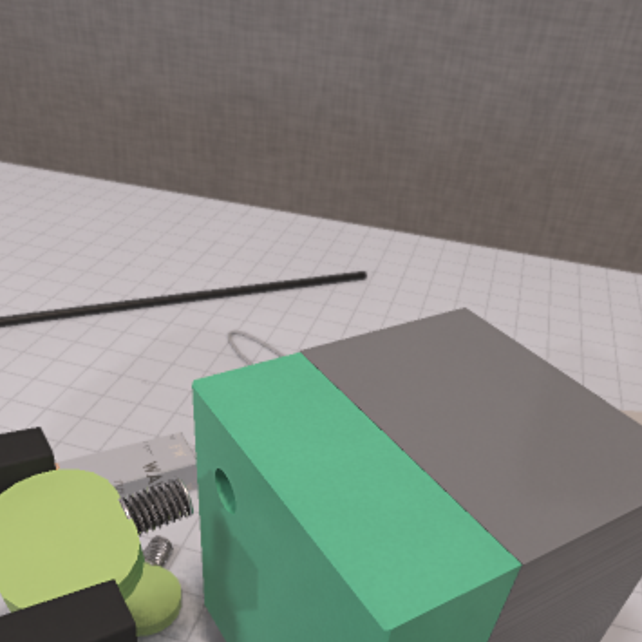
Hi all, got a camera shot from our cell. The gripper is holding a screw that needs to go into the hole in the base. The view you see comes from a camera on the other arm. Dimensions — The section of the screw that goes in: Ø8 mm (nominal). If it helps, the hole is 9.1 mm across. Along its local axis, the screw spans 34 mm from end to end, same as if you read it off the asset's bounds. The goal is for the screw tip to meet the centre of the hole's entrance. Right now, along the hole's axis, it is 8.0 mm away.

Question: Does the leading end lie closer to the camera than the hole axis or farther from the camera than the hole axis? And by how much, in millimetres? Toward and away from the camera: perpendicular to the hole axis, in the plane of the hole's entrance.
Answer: Closer, 2 mm
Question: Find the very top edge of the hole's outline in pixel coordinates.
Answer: [217, 468]
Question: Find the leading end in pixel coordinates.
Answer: [185, 495]
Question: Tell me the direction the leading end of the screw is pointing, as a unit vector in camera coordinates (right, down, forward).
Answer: [0.87, -0.34, 0.36]
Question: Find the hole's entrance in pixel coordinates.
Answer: [225, 491]
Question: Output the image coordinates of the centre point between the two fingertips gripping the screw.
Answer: [84, 534]
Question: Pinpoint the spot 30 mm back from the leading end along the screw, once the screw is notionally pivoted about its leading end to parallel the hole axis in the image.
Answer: [14, 553]
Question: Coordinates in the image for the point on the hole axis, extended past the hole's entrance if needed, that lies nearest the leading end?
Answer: [186, 505]
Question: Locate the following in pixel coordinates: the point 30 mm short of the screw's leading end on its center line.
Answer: [17, 560]
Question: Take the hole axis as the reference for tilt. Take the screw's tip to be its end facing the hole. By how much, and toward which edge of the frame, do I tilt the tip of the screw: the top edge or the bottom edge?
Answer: 2° toward the bottom edge
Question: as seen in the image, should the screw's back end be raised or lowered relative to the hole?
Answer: it should be raised.
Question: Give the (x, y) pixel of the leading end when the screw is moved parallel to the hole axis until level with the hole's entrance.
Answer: [224, 482]
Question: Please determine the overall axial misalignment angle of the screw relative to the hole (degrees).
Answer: 4 degrees
